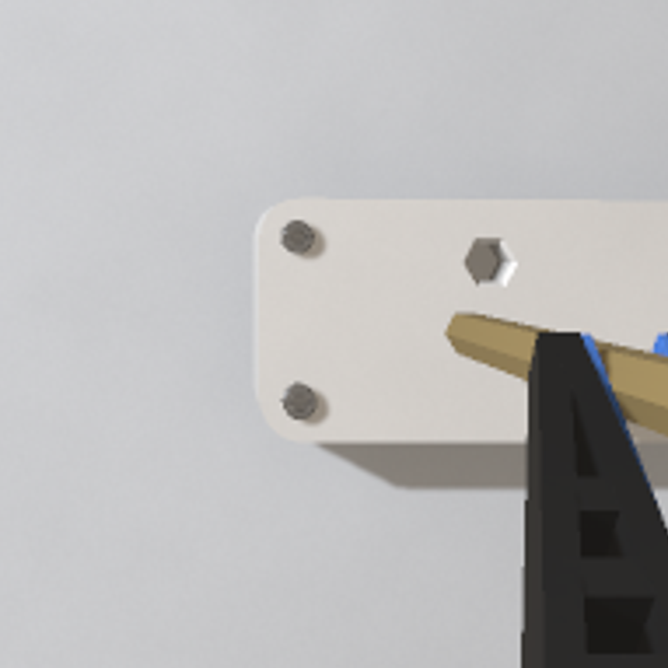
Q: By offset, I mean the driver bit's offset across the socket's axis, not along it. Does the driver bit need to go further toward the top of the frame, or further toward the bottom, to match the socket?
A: Further toward the top
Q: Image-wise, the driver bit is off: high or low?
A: Low
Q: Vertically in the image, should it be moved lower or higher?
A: Higher
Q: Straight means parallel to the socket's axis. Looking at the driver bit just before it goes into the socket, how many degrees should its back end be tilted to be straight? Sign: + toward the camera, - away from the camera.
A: -2°
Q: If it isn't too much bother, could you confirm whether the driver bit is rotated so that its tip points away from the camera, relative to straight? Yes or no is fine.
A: Yes
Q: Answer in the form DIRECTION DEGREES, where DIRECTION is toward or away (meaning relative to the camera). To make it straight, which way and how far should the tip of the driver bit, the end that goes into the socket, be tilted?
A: toward 2
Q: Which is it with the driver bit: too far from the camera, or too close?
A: Too close to the camera, 4.0 mm.
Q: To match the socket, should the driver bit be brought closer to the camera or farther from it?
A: Farther
